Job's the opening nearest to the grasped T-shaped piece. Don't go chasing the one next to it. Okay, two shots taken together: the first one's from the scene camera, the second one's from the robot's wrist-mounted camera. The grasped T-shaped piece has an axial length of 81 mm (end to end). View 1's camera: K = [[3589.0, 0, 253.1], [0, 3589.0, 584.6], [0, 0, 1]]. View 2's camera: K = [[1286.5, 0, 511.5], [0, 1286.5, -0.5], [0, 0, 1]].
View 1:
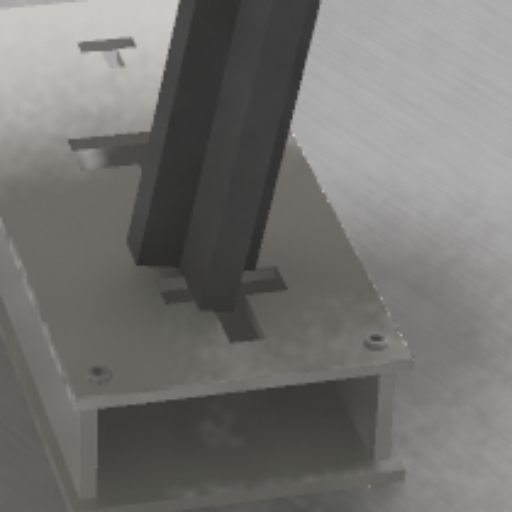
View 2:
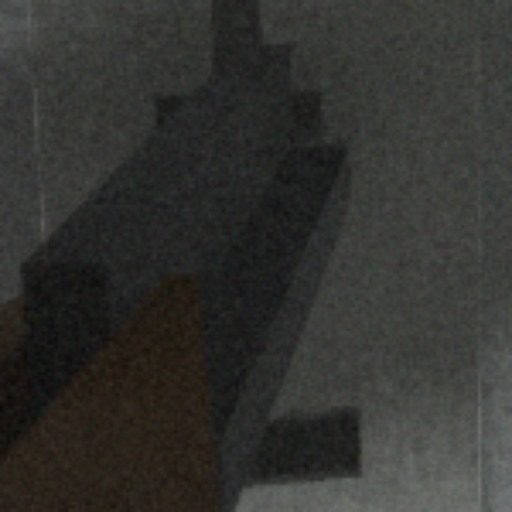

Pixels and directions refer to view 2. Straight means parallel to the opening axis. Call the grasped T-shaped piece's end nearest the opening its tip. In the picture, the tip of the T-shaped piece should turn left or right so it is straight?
left
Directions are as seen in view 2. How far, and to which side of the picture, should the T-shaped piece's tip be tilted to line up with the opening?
10° to the left
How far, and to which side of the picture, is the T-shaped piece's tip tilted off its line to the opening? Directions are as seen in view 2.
10° to the right
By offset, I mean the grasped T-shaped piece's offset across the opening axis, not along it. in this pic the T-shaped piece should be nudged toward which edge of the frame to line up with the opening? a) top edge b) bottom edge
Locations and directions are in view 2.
a
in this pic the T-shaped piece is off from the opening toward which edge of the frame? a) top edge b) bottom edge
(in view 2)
b
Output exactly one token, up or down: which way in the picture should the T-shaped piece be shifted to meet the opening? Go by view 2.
up
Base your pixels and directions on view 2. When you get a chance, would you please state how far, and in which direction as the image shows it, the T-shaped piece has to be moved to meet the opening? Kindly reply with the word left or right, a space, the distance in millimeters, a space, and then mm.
left 4 mm
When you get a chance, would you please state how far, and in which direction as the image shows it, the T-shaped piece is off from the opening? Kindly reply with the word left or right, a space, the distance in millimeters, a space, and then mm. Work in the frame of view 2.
right 4 mm
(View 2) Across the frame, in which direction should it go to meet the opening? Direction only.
left
